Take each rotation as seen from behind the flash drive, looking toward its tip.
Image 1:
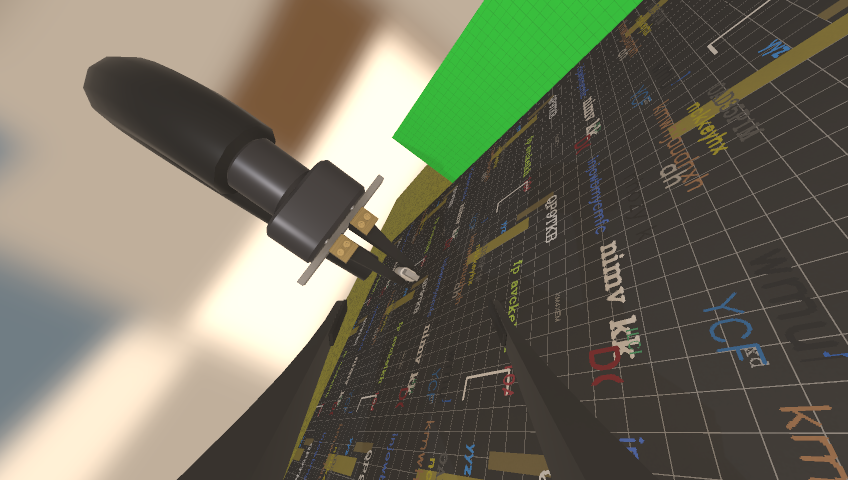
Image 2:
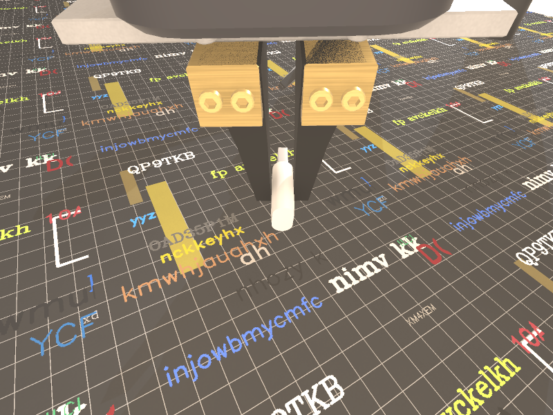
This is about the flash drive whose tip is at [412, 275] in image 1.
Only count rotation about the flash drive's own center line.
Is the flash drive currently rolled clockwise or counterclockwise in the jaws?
Clockwise

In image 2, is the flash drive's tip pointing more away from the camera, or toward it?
Away
